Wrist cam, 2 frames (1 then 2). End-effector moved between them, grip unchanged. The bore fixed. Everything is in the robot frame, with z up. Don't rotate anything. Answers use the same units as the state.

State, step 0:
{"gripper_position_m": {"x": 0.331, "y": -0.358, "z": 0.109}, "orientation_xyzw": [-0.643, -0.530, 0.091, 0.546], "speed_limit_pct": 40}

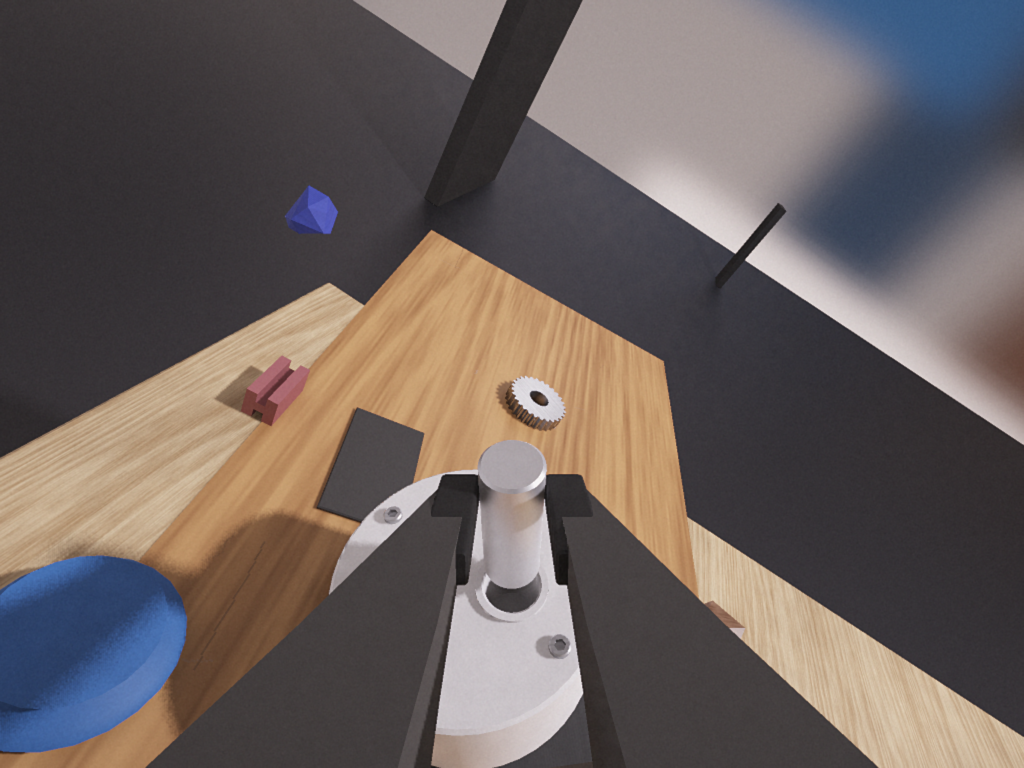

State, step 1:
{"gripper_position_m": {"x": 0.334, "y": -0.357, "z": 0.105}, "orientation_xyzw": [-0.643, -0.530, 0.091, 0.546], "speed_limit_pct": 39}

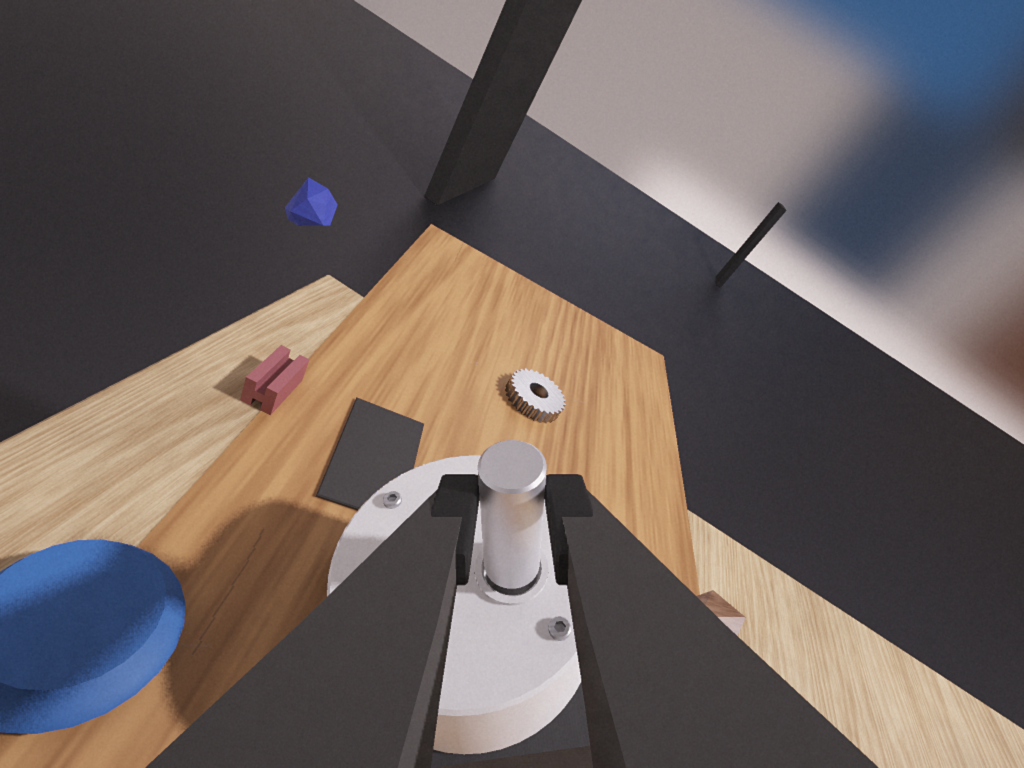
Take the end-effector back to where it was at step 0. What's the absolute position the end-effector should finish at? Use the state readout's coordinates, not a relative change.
{"x": 0.331, "y": -0.358, "z": 0.109}
